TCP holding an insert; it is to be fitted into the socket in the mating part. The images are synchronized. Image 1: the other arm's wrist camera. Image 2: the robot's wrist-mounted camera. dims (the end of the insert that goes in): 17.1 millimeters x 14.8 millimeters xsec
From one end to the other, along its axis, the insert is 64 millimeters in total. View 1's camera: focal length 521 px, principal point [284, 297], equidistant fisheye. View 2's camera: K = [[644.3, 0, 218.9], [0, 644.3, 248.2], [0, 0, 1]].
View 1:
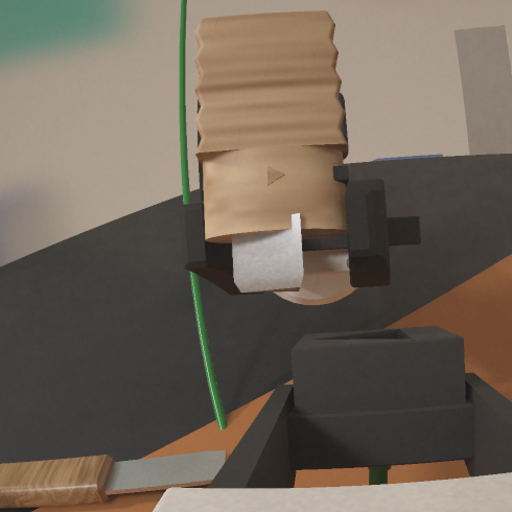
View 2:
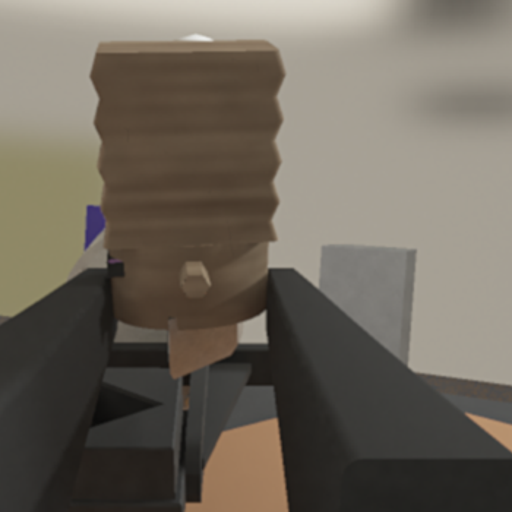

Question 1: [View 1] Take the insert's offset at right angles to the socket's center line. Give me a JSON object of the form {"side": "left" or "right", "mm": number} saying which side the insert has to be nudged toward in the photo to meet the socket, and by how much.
{"side": "right", "mm": 19.5}
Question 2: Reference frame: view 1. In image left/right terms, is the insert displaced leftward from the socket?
Yes
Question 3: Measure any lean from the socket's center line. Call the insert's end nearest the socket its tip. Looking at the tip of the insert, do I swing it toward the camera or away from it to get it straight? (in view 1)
Away
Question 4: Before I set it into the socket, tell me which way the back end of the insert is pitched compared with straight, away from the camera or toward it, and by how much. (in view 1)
Away from the camera by 3°
